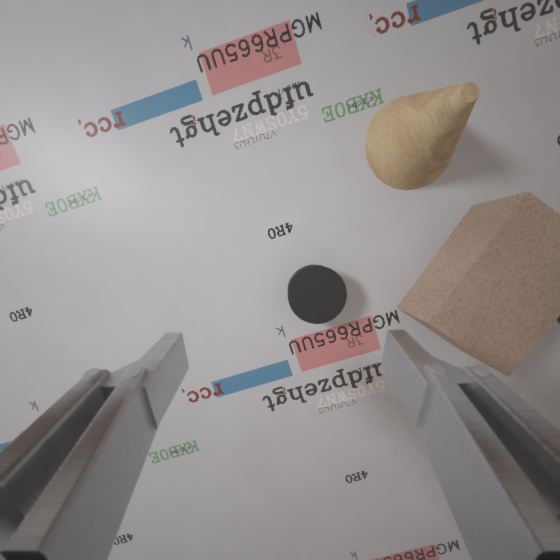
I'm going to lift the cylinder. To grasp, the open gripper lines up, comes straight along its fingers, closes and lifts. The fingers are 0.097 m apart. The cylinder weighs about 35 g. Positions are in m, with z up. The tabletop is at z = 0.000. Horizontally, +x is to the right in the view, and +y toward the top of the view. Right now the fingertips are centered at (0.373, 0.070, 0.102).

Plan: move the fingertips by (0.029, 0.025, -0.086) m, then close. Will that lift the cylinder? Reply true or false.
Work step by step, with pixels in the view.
Open fingertips: (260, 279) and (376, 277)
Their height above the table: 0.016 m
Way in: clear.
The fingers overlap it by 0.008 m from their tips.
Width at the pads: 0.048 m
Once gripped, the pads press on it head-on.
Weight: about 35 g
Center of mass: (315, 293)
The pads can hold that.
Answer: true
